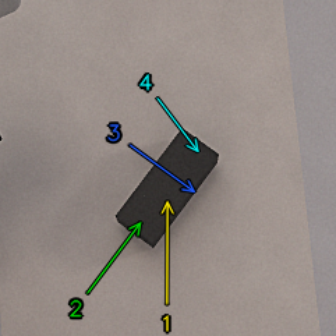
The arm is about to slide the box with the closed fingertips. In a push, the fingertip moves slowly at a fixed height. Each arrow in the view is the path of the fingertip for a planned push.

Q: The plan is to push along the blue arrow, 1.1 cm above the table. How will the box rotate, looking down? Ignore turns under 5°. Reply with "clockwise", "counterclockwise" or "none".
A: clockwise
